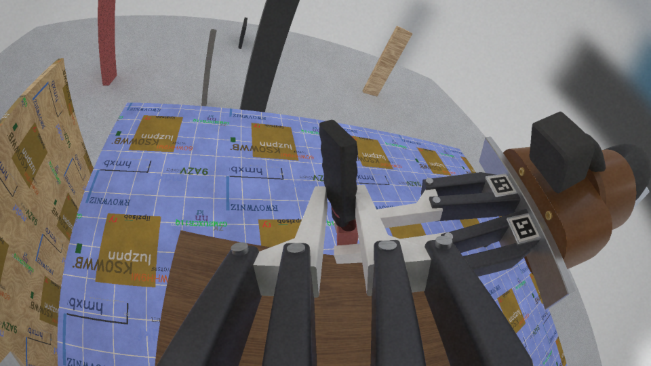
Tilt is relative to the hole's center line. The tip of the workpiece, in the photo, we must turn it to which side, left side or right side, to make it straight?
left
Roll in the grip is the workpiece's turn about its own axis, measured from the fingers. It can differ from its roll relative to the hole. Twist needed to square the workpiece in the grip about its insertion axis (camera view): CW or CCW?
CW
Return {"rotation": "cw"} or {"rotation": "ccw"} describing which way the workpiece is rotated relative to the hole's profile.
{"rotation": "ccw"}
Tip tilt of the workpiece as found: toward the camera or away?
As found, the tip is tilted 3° toward the camera.
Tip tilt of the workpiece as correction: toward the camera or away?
As correction, the tip should be tilted 3° away from the camera.
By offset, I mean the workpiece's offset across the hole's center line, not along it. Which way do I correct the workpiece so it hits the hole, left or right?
right
